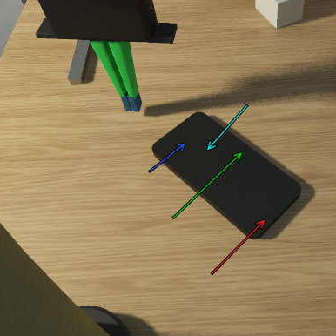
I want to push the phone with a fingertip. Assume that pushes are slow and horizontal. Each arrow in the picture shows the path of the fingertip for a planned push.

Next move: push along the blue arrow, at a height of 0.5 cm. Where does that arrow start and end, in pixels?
From (149, 171) to (184, 143)

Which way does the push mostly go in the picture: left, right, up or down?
right

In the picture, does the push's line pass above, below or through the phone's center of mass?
Above it

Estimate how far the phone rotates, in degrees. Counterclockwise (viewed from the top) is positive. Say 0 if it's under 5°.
-22
